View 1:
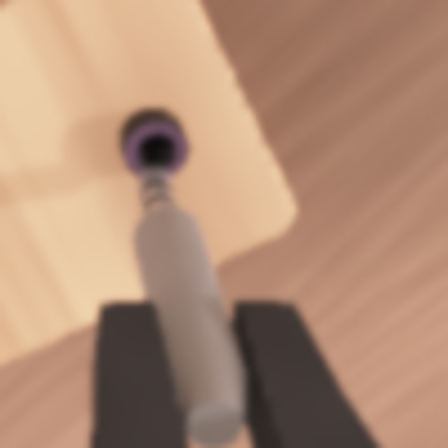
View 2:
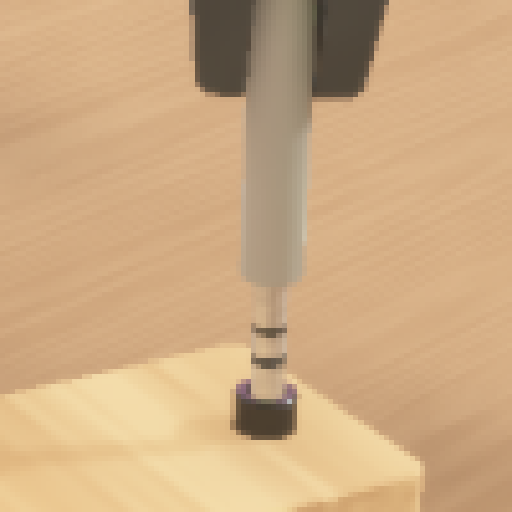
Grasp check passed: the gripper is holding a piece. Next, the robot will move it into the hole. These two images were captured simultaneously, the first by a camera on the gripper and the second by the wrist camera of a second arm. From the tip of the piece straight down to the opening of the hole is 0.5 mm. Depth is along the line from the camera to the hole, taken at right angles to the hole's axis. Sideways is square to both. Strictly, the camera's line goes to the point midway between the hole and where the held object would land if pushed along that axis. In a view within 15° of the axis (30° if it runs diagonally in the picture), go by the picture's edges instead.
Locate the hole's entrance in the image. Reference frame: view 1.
(156, 152)

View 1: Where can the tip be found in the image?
(152, 181)

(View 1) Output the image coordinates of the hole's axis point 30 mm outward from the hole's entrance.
(202, 272)

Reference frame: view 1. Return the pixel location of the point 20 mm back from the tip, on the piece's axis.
(174, 266)

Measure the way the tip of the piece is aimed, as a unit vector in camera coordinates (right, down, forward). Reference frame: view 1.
[0.05, -0.45, 0.89]

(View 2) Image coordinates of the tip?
(266, 397)

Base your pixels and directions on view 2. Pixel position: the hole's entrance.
(266, 389)

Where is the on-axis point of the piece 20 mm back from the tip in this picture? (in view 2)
(273, 217)

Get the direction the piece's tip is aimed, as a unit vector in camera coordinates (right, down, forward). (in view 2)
[0.01, 0.86, 0.51]

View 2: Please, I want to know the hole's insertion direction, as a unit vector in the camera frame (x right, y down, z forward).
[-0.02, 0.88, 0.48]

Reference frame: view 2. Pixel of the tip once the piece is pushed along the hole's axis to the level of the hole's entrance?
(266, 401)

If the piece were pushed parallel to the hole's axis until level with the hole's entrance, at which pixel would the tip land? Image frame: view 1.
(152, 179)

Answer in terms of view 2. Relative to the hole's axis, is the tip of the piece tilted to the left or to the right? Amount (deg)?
1 degree right

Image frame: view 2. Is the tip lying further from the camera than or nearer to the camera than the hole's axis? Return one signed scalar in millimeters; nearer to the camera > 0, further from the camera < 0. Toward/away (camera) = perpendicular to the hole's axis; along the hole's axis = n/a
3

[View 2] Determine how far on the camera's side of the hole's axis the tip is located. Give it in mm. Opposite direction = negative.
3

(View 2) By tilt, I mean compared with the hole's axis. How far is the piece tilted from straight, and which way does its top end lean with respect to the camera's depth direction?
2 degrees, top end toward the camera

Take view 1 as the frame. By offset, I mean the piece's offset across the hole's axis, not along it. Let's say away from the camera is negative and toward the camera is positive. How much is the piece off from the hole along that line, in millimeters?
-3 mm

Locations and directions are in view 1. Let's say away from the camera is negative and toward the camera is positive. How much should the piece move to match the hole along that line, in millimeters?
+3 mm
